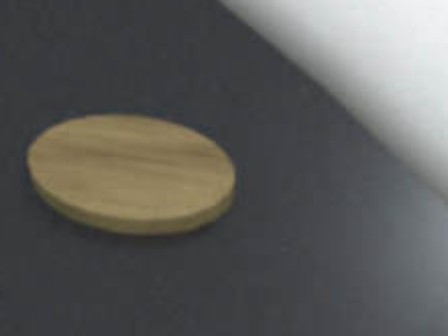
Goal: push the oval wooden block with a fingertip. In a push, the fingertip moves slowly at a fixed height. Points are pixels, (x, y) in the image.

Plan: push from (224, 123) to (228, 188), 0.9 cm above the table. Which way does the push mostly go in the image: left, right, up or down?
down

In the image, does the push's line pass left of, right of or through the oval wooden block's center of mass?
Right of it

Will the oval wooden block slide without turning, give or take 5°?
No
